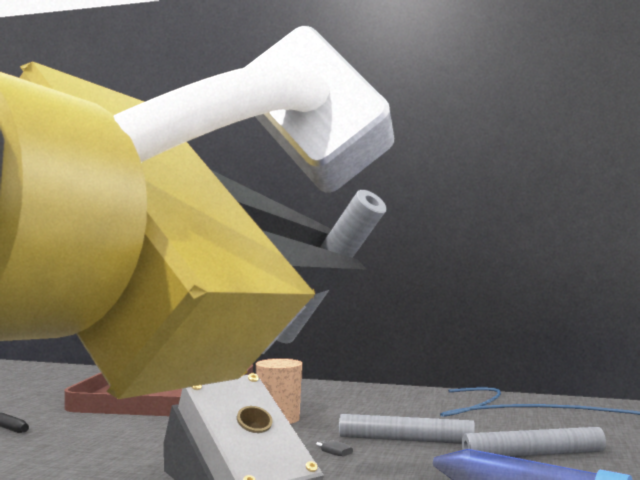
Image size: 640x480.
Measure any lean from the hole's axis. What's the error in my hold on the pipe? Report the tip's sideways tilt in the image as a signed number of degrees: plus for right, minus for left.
-15°
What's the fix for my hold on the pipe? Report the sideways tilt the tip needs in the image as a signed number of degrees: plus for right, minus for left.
15°
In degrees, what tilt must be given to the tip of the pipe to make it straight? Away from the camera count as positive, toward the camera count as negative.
-7°
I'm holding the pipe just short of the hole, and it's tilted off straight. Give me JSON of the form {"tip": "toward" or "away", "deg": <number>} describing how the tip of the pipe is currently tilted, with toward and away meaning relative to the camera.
{"tip": "away", "deg": 7}
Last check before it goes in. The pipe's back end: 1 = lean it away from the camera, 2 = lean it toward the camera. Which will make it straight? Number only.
1
